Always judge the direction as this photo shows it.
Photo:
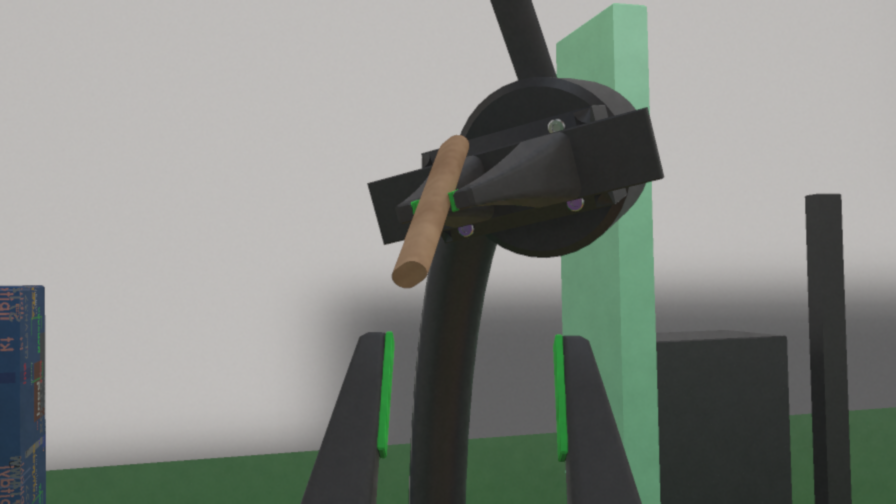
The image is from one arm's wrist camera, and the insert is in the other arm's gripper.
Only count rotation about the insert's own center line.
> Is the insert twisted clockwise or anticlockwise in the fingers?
anticlockwise

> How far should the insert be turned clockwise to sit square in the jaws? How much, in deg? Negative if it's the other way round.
23
